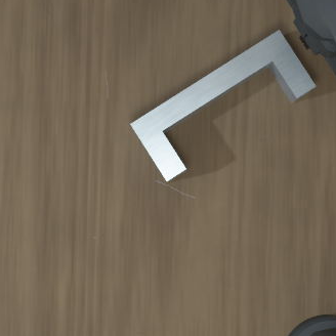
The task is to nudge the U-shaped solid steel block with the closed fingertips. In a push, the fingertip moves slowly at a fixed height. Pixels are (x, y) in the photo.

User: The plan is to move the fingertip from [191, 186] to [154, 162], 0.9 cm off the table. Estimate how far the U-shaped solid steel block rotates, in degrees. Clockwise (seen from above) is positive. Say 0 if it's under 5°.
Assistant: 15

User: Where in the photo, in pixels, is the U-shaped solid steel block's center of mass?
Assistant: [216, 98]
